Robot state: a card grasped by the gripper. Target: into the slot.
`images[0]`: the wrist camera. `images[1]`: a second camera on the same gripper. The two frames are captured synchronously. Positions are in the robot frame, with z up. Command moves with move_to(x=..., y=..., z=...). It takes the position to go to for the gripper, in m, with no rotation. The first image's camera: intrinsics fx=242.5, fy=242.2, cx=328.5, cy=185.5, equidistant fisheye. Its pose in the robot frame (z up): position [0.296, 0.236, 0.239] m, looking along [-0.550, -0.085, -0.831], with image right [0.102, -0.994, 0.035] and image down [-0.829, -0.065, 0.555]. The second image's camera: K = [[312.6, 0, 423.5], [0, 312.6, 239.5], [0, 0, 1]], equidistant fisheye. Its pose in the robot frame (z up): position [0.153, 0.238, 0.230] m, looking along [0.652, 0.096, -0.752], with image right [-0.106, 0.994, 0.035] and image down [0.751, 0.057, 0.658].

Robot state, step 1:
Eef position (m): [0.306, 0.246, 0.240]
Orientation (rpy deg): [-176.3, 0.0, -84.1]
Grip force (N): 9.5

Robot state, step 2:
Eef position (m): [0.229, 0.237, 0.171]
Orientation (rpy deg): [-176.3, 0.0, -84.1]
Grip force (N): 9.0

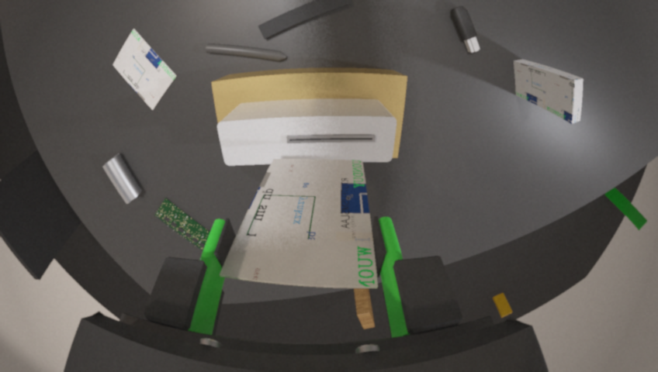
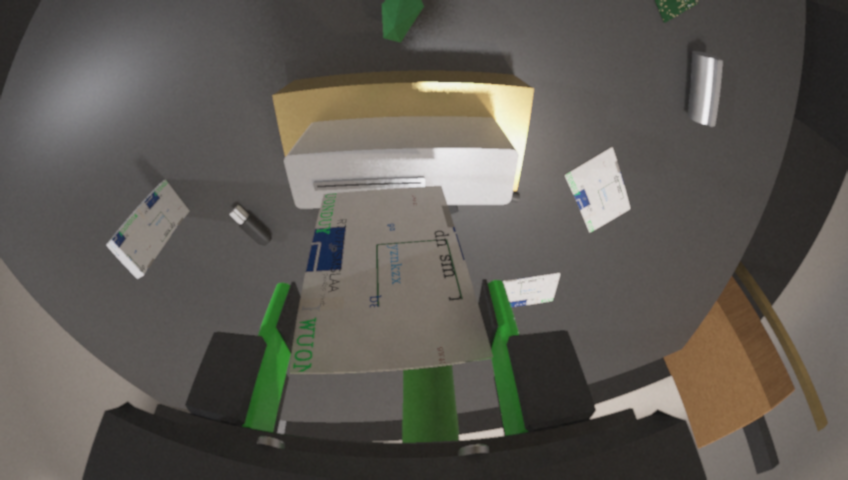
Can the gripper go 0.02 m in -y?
move_to(x=0.229, y=0.217, z=0.171)

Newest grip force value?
9.0 N

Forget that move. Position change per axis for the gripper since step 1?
[-0.077, -0.009, -0.069]
